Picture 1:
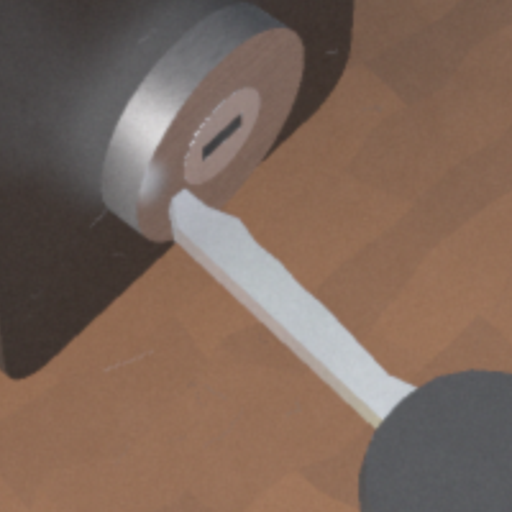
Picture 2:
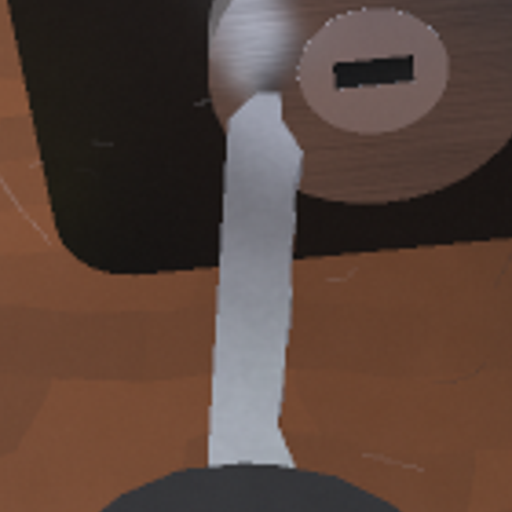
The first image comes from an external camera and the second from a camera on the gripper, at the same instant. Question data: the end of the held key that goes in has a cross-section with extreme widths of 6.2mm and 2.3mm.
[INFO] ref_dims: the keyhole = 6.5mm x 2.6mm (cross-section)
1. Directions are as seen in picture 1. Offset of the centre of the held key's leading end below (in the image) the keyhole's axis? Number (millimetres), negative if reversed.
8.2
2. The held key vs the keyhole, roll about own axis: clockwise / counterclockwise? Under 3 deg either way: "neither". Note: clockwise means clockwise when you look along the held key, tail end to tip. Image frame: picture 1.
Clockwise
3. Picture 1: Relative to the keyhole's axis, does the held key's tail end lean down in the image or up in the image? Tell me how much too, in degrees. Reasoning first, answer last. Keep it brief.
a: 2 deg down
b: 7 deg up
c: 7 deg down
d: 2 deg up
Tip at (177, 199)
30 mm back along its center line: (384, 392)
If it were straight, that would be at (401, 364)
The difference has a component of 33.6 px down in the image
At about 9.98 px/mm, that's 33.6 / 9.98 = 3.4 mm
Its tail end leans asin(3.4 / 30) = 7° that way, so its tip points up in the image
Final answer: c
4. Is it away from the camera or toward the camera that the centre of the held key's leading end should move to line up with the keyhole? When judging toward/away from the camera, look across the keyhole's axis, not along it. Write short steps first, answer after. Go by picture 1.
Picture 1: tip at (177, 199), keyhole at (222, 136)
Picture 2: tip at (268, 103), keyhole at (373, 72)
Let g be the gap along the axis, d the offset away from picture 1's camera, and s the offset downward in picture 1
s ≈ 8.2 mm
In picture 1 it looks 0.0 mm out along the axis: 0.92 g + 0.38 d - 0.01 s = 0.0
In picture 2 it looks 1.2 mm out along the axis: 0.59 g + 0.73 d + 0.33 s = 1.2
Solving: g = 1.4 mm, d = -3.2 mm
Final answer: Away
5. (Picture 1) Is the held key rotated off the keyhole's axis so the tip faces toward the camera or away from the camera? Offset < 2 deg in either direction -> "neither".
Toward
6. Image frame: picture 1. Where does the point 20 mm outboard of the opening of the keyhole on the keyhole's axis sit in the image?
(368, 240)
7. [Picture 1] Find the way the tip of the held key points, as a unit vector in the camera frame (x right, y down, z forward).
[-0.69, -0.65, 0.32]
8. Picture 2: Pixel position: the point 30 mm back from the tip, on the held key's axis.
(259, 449)
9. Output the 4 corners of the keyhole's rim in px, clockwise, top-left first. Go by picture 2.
(332, 63), (412, 54), (414, 81), (335, 89)
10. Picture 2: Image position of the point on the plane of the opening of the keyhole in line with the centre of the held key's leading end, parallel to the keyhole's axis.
(267, 92)
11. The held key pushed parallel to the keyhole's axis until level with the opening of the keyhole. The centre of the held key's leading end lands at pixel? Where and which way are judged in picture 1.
(167, 192)
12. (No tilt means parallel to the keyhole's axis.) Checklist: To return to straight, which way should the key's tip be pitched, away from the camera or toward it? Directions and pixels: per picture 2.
The tip should be pitched 7° away from the camera.
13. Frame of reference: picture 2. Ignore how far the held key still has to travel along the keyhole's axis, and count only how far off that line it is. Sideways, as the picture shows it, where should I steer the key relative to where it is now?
Further right
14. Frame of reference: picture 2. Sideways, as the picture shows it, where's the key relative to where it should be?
Too far left
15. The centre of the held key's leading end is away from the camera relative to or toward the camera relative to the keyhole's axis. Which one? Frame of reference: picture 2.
Away
